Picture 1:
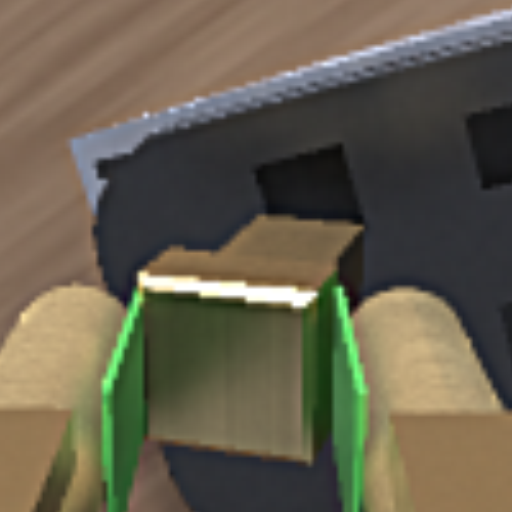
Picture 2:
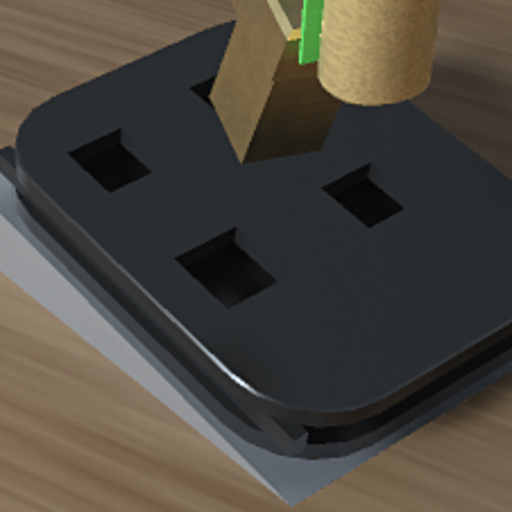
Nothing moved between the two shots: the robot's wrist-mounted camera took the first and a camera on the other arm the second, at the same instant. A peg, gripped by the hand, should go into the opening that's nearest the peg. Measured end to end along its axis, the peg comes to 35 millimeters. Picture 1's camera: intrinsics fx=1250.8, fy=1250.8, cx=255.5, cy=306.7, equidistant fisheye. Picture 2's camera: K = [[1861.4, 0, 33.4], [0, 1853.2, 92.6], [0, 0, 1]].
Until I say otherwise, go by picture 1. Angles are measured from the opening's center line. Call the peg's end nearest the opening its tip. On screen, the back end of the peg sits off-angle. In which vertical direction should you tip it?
Up
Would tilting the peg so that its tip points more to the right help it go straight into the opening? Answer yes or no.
no
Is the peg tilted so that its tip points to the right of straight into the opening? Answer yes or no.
yes
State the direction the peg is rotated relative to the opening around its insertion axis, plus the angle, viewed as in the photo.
clockwise, 17°
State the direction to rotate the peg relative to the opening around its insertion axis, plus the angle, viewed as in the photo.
counterclockwise, 17°
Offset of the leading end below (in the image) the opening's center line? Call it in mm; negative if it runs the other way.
2.9
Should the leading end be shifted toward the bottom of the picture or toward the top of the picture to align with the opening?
up
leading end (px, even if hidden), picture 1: (311, 269)
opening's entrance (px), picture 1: (309, 199)
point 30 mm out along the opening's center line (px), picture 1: (294, 249)
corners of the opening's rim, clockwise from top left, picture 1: (252, 167), (341, 143), (366, 231), (278, 254)
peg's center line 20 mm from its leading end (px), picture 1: (266, 322)
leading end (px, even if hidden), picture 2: (263, 126)
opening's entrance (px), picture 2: (232, 266)
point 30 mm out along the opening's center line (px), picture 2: (253, 134)
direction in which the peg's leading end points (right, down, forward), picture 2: [-0.15, 0.63, 0.76]
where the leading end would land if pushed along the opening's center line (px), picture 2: (242, 254)
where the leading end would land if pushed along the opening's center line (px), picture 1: (324, 218)
